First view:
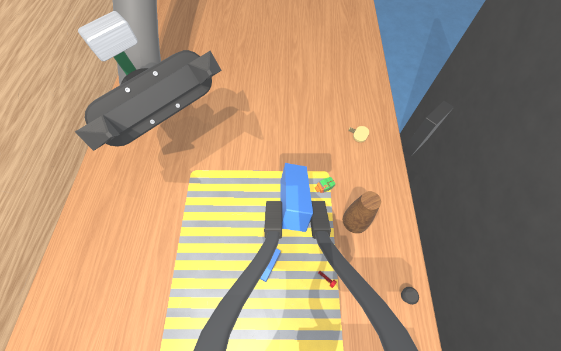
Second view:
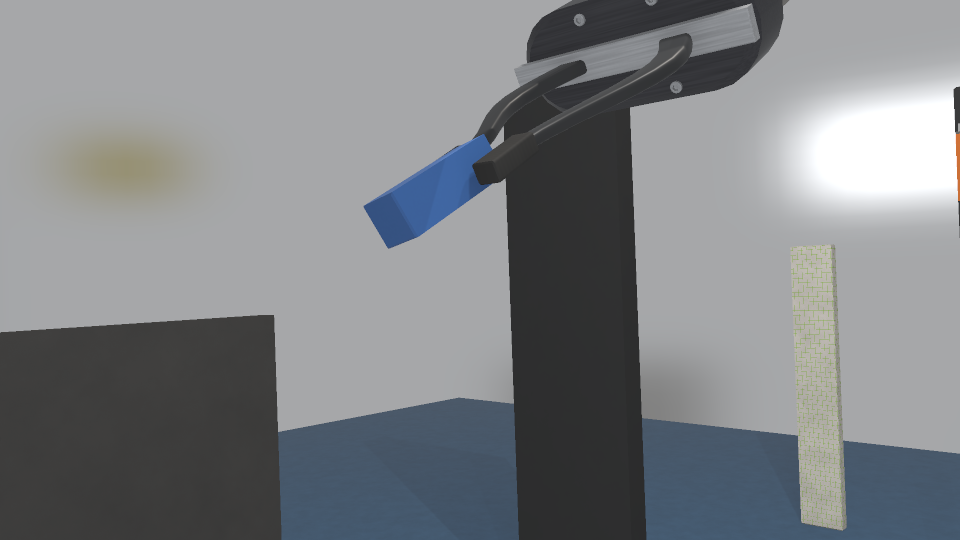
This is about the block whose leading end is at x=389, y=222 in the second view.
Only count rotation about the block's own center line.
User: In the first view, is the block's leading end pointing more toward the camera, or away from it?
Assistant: away

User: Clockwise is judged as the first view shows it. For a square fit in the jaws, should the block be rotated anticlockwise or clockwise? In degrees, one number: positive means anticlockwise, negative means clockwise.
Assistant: 12
